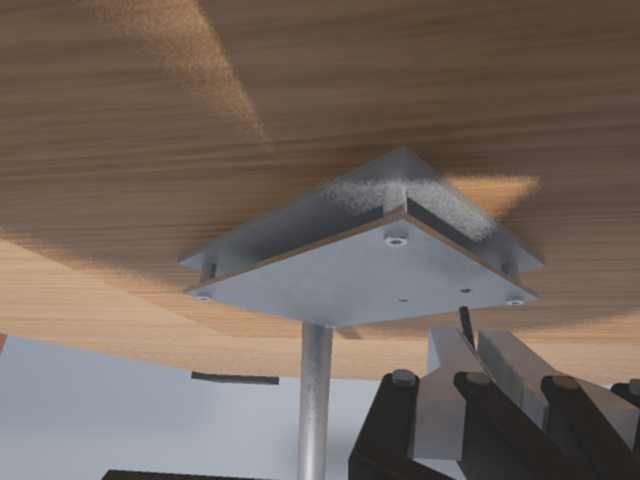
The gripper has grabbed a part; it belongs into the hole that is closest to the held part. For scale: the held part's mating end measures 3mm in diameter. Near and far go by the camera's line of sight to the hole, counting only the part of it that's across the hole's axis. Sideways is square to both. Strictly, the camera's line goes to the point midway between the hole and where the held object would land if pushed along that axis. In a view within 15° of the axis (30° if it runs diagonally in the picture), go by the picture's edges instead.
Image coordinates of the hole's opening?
(466, 291)
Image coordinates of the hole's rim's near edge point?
(465, 289)
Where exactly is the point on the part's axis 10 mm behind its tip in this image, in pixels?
(469, 341)
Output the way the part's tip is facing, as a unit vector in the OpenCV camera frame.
[-0.01, -0.90, 0.44]
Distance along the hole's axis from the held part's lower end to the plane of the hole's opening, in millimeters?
4.7 mm
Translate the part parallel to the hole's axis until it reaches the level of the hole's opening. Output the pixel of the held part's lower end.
(461, 291)
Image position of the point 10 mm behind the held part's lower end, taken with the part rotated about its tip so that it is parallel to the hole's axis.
(466, 341)
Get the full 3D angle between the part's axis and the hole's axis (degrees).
4 degrees
